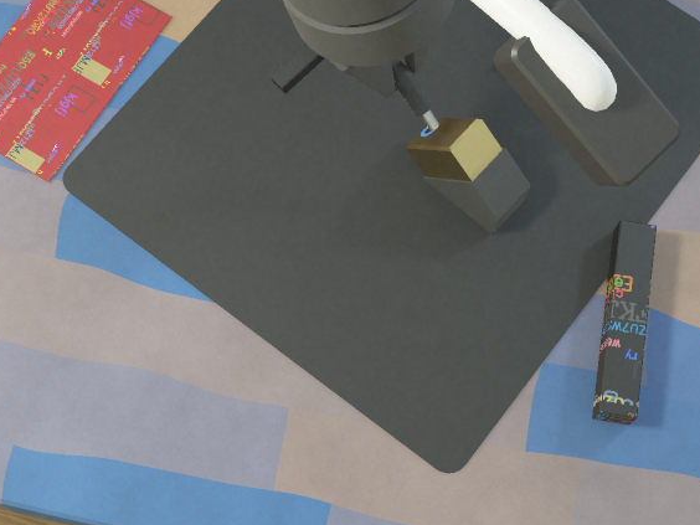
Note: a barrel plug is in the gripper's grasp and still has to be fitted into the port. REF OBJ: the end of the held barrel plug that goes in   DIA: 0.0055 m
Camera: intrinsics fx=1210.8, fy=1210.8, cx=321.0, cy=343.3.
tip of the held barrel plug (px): (435, 127)
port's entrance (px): (429, 130)
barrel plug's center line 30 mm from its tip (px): (403, 78)
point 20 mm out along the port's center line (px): (407, 99)
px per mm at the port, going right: 2.0
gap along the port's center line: 8 mm
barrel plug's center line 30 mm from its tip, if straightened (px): (401, 79)
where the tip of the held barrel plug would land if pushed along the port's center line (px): (443, 139)
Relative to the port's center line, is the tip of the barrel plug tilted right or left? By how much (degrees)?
left, 2°
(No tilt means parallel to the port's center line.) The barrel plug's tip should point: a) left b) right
b
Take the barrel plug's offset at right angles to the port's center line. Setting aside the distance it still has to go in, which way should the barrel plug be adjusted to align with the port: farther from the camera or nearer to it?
Farther
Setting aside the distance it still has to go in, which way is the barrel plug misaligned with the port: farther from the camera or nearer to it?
Nearer
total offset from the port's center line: 21 mm
